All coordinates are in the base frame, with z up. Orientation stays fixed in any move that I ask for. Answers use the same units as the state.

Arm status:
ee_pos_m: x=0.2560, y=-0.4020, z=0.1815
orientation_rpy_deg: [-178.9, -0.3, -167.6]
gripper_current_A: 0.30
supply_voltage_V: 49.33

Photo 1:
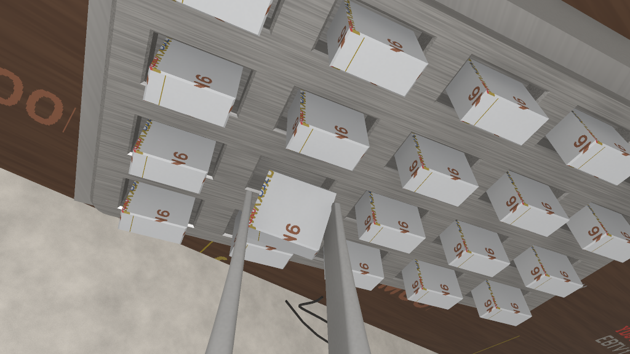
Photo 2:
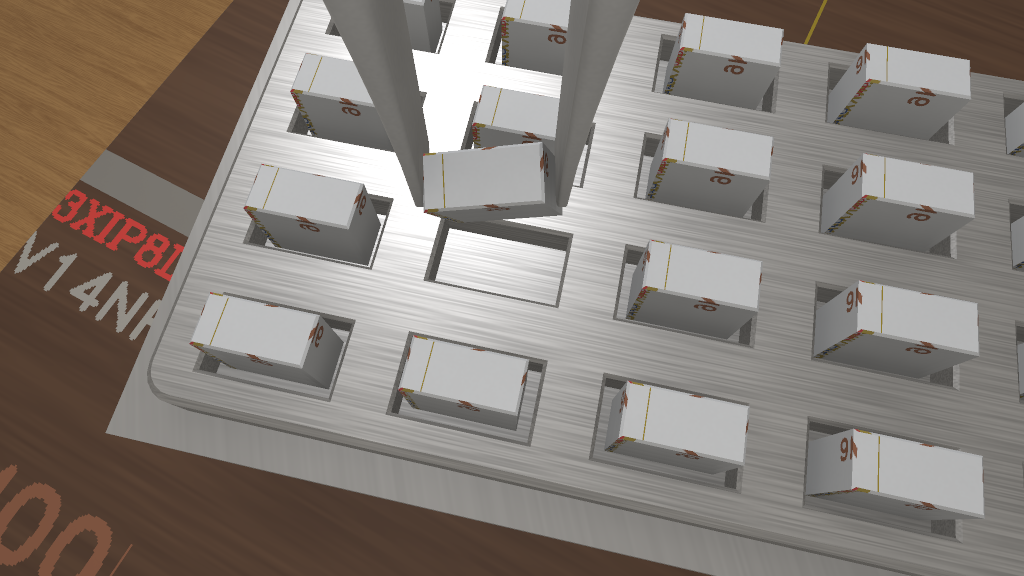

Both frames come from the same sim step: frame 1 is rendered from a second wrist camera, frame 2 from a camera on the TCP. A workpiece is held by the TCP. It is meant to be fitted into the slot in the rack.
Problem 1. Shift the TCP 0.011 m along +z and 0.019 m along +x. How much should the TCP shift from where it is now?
x=0.0190, y=0.0000, z=0.0110
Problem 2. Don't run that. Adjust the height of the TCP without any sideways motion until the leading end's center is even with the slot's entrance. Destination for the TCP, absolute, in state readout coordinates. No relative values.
x=0.2560, y=-0.4020, z=0.1703
